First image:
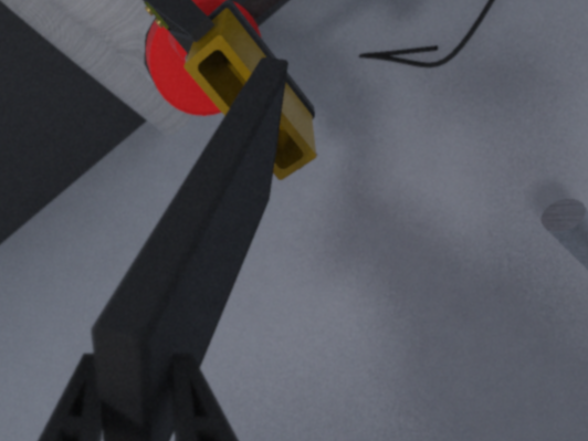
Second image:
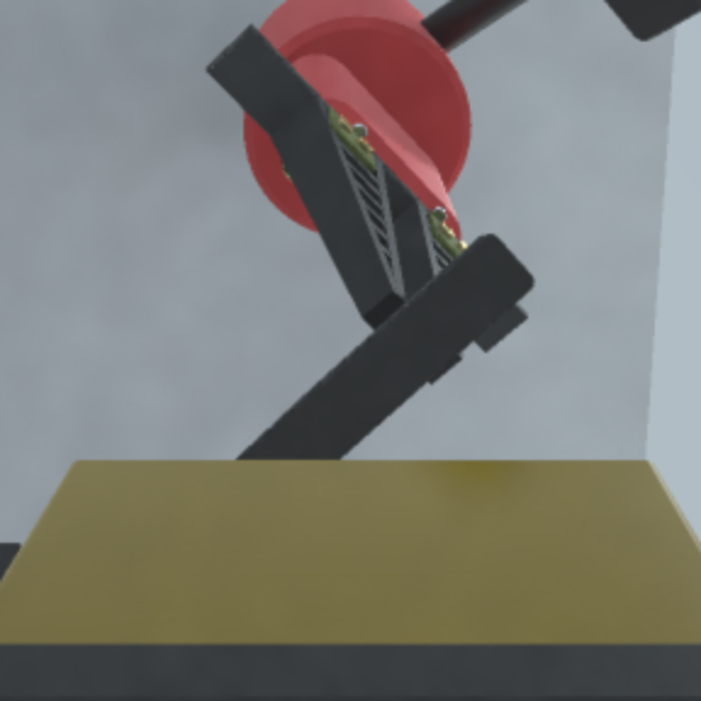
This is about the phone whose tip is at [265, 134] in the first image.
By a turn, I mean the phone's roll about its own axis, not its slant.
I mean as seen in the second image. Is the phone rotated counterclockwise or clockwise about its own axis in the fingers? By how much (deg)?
clockwise, 2°
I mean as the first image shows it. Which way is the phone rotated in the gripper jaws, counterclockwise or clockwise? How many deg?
counterclockwise, 2°
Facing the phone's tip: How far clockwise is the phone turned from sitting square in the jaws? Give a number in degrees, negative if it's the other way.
2
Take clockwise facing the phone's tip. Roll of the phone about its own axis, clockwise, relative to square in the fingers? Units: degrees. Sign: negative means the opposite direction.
2
